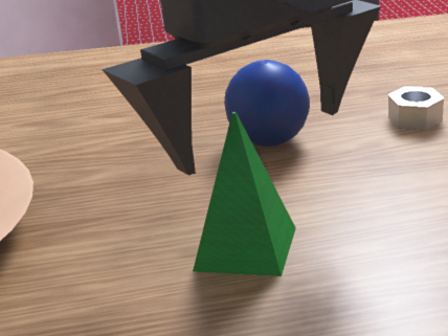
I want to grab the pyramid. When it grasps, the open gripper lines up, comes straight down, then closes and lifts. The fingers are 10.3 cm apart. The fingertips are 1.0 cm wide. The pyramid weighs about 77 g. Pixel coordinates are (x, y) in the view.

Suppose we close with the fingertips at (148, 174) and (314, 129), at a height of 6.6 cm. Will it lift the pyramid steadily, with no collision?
Yes
